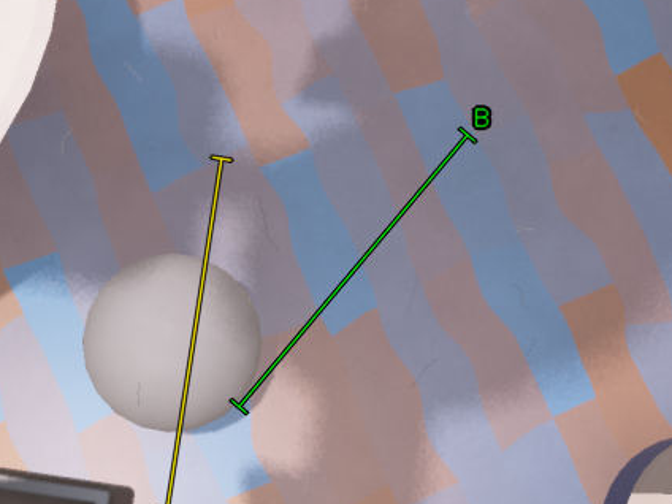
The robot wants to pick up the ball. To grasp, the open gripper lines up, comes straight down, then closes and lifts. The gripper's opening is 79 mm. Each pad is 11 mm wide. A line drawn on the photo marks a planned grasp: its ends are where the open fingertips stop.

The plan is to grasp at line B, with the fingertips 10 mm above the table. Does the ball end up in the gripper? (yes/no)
no
